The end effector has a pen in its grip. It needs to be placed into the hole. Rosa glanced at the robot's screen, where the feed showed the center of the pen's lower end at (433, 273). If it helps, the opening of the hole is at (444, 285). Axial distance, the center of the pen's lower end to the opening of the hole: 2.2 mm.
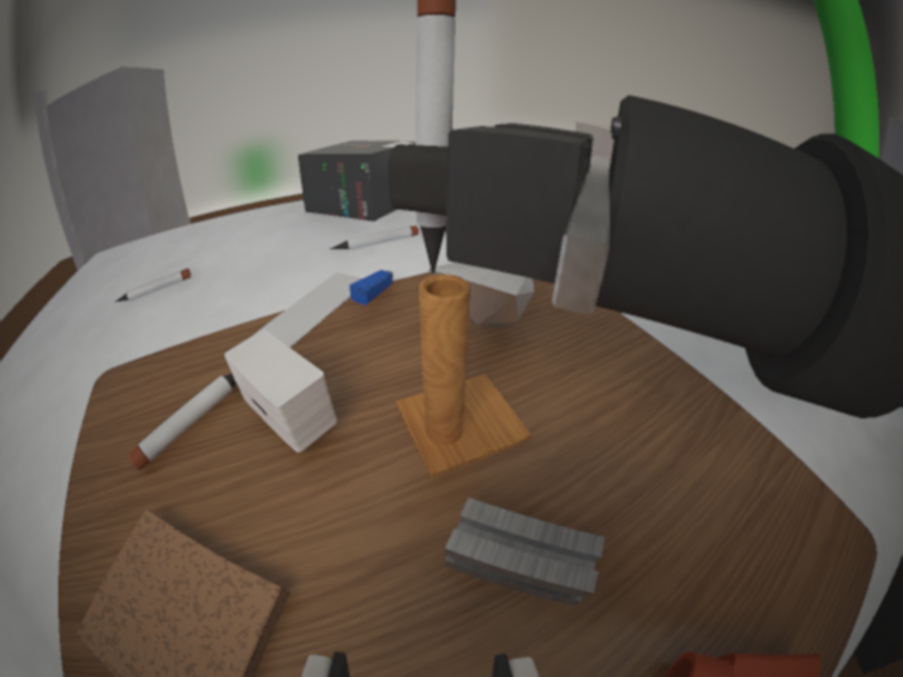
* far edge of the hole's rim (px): (444, 277)
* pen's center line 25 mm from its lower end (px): (433, 197)
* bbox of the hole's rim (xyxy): [426, 277, 463, 295]
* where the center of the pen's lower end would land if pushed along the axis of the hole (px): (433, 278)
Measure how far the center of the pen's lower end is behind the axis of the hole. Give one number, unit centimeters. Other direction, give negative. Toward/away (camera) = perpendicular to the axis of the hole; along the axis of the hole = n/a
0.4
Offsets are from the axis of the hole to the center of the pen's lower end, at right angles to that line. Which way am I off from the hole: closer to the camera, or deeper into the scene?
Deeper into the scene.
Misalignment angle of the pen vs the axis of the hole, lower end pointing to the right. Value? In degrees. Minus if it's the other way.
-0.6
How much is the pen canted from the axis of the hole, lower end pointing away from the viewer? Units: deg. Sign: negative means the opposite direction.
-1.2
